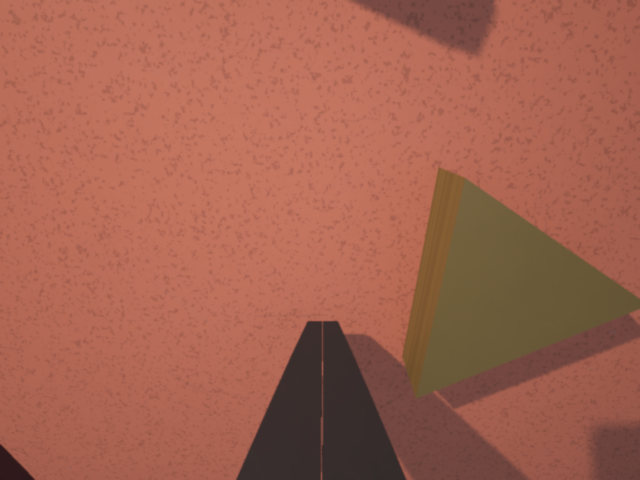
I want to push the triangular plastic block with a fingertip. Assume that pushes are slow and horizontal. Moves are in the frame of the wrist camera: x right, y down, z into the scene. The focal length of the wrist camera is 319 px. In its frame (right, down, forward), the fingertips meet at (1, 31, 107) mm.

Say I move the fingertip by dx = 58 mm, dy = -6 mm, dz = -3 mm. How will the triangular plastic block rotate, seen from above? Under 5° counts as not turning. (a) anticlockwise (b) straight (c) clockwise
a

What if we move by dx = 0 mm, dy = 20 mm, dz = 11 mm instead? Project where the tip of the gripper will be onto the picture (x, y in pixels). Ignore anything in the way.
(322, 378)

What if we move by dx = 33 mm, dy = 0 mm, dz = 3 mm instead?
(416, 330)

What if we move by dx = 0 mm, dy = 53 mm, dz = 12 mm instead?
(322, 465)
